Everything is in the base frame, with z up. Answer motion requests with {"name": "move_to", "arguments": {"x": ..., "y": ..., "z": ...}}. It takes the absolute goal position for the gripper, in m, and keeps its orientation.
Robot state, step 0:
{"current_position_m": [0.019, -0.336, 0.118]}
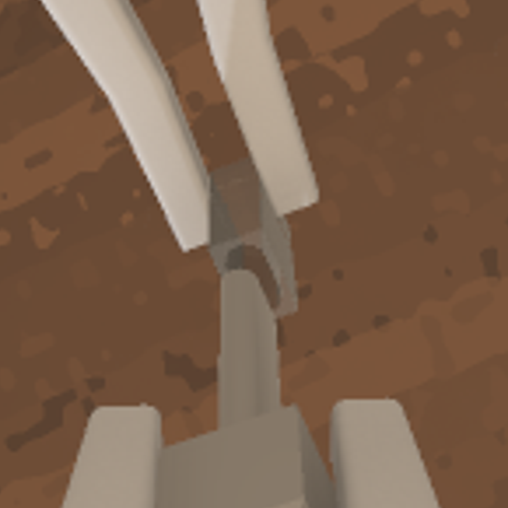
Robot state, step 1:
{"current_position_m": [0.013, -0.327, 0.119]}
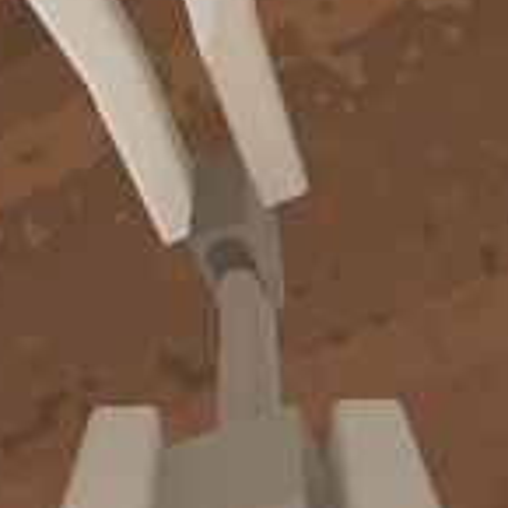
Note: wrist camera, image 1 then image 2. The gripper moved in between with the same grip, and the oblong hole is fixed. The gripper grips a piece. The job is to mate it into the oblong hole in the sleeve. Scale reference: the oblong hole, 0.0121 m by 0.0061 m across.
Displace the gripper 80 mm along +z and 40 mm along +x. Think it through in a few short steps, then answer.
Now at [0.013, -0.327, 0.119]
Move by [0.040, 0.000, 0.080]
x: 0.013 + 0.040 = 0.053
y: -0.327 + 0.000 = -0.327
z: 0.119 + 0.080 = 0.199
=> {"name": "move_to", "arguments": {"x": 0.053, "y": -0.327, "z": 0.199}}
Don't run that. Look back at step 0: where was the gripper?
[0.019, -0.336, 0.118]
